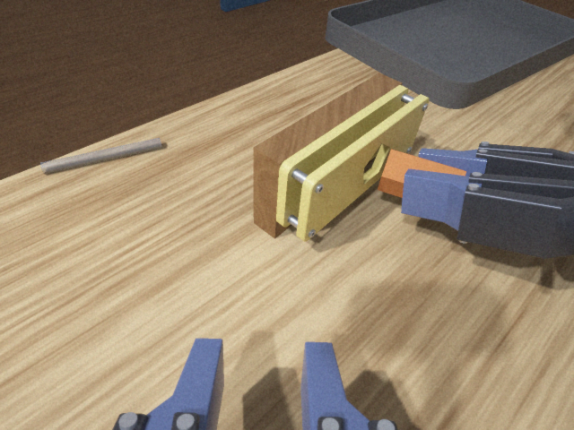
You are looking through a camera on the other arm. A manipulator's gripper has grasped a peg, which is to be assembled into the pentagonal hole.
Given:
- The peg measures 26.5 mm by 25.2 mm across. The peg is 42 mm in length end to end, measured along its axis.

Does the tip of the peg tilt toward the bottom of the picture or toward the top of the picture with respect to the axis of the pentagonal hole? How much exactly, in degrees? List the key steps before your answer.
Tip at (384, 167)
10 mm back along its center line: (401, 172)
If it were straight, that would be at (399, 175)
The difference has a component of 3.7 px toward the top of the picture
At about 1.76 px/mm, that's 3.7 / 1.76 = 2.1 mm
Its back end leans asin(2.1 / 10) = 12° that way, so its tip points toward the bottom of the picture
Final answer: 12° down
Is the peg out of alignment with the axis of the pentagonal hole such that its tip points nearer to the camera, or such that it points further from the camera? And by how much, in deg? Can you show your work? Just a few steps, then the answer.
If it were straight, the peg would be seen about 73° from end-on
It's seen about 89° from end-on
Its back end leans 89 - 73 = 16° further from the camera, so its tip points nearer to the camera
Final answer: 16° nearer
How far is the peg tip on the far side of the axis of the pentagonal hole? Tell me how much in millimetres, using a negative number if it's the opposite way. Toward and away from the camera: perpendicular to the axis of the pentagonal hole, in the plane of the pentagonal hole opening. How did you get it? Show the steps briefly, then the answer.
Tip at (384, 167), pentagonal hole at (375, 163)
Gap along the axis ≈ 4.6 mm
Pushed straight in, it lands at (378, 164)
Its miss has a component of 2.7 px further from the camera
Scale that way ≈ 0.52 px/mm
Offset = 2.7 / 0.52 = 5.2 mm
Final answer: 5.2
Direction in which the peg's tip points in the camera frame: [-0.92, -0.32, 0.21]
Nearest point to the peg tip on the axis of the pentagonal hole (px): (382, 167)
